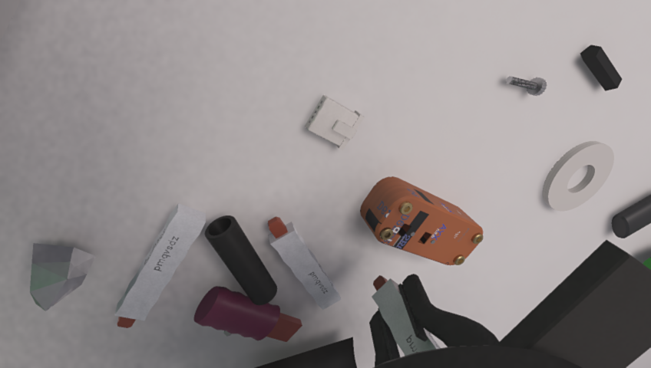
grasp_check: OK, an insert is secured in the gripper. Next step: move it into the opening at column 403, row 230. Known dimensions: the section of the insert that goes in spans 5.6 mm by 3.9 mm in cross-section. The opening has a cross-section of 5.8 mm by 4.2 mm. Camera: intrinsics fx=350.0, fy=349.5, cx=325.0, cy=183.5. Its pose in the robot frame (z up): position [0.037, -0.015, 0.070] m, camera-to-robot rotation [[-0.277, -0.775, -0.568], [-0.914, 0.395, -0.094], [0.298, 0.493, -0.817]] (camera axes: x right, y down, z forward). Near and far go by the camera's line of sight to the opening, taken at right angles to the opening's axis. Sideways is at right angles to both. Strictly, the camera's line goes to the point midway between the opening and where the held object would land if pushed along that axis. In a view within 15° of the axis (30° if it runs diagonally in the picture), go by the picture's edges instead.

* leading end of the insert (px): (378,279)
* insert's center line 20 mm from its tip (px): (398,312)
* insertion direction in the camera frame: [-0.30, -0.49, 0.82]
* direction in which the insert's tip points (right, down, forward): [-0.25, -0.39, 0.88]
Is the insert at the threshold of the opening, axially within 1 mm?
yes
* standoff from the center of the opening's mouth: 0.04 cm
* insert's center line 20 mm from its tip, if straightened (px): (399,315)
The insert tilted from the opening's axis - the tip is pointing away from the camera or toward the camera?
away
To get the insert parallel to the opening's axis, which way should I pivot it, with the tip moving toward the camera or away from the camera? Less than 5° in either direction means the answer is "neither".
toward
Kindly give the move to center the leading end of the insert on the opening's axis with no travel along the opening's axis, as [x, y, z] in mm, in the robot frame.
[21.0, -16.3, 0.0]
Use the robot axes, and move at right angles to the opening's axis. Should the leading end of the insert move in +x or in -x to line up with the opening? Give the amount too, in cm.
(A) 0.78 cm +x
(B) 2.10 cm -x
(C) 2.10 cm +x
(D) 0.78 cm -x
C
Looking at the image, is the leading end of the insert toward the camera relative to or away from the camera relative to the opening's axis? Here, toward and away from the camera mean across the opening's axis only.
away
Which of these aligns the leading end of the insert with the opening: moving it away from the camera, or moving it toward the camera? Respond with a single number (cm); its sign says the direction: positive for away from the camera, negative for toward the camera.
-1.67
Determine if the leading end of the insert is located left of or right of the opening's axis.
left
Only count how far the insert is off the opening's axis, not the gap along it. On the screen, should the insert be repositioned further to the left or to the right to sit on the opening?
It should be repositioned further to the right.
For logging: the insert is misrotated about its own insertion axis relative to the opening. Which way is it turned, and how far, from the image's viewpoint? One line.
clockwise 14 degrees
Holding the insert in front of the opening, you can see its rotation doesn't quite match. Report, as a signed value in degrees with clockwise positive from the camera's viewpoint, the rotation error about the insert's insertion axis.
+14 degrees
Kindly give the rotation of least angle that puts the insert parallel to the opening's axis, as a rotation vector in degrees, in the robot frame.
[1, -7, 0]
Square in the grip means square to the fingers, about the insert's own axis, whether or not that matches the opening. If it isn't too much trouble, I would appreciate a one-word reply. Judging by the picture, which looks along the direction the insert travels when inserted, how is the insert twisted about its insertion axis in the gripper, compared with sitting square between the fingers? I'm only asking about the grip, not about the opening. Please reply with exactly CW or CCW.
CW
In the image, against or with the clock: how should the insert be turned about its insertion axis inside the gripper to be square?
against the clock
